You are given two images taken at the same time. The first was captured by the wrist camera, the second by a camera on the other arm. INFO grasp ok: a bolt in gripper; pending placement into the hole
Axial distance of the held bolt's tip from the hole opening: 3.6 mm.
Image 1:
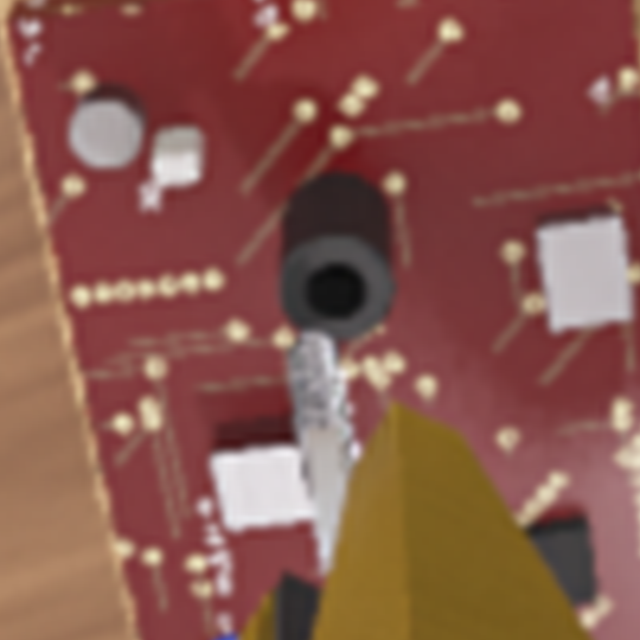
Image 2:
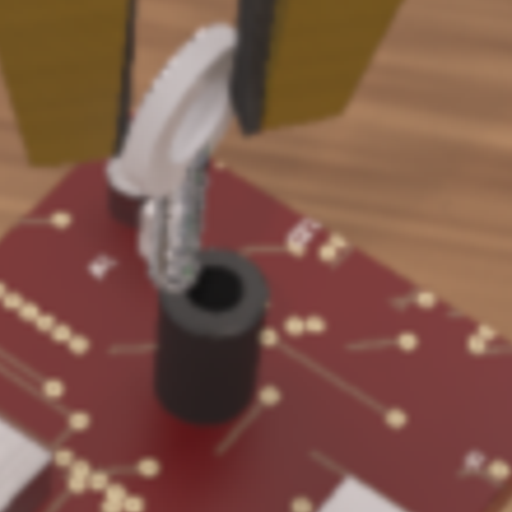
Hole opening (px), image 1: (336, 291)
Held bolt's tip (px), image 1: (312, 351)
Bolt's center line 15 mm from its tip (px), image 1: (327, 457)
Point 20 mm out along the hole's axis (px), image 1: (335, 410)
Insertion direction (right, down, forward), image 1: [0.00, -0.23, 0.97]
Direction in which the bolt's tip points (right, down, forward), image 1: [-0.08, -0.30, 0.95]
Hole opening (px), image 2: (214, 288)
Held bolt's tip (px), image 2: (172, 272)
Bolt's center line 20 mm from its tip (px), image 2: (185, 137)
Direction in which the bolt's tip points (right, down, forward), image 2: [-0.07, 0.47, 0.88]
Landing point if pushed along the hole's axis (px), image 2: (170, 298)
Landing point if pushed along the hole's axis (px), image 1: (313, 331)
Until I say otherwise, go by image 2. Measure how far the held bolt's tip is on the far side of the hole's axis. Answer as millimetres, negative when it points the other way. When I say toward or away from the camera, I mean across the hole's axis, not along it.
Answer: -1
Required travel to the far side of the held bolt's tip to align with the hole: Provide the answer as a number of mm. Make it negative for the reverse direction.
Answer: 1
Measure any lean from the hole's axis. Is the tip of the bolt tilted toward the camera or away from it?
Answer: away
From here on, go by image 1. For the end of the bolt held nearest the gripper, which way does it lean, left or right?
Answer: right
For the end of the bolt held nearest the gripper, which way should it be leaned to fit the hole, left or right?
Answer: left
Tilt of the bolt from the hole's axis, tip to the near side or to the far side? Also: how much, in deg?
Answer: 5 degrees to the near side
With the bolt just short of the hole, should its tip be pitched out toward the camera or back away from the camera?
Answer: Back away from the camera
